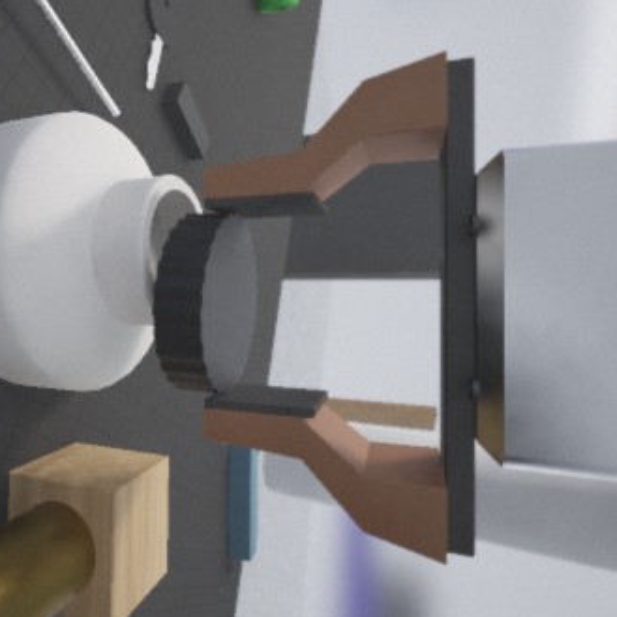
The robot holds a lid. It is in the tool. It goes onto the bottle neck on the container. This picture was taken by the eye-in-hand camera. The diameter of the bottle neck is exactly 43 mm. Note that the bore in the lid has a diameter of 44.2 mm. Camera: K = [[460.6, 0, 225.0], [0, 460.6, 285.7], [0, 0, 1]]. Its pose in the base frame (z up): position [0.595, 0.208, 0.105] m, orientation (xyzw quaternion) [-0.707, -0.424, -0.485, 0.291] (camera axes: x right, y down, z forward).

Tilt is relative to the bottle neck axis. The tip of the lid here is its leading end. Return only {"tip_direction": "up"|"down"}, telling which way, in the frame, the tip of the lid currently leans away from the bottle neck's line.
{"tip_direction": "up"}

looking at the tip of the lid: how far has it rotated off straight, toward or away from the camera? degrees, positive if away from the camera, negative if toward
-2°

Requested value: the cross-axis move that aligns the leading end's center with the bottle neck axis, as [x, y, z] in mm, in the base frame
[-12.5, 6.4, 0.0]

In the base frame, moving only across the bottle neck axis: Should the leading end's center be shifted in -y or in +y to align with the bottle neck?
+y

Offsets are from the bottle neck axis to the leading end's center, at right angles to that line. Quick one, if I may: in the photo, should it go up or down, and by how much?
Up, 14.0 mm

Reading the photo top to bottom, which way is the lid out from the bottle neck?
Toward the bottom

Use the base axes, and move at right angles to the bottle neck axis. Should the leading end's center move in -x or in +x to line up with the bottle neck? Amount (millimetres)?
-x, 12.5 mm

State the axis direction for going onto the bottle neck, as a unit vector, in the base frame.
[0.00, 0.00, -1.00]

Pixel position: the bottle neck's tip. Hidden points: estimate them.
(180,251)

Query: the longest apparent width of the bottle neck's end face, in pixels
145 px

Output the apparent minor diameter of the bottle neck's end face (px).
66 px

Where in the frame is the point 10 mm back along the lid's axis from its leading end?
(226,302)

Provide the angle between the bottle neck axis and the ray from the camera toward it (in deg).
63 degrees

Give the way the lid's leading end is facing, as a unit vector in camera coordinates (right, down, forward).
[-0.95, -0.05, 0.32]

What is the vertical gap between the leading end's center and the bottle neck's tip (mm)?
3.9 mm

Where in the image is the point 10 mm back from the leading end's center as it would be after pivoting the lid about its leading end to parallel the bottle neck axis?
(226,301)
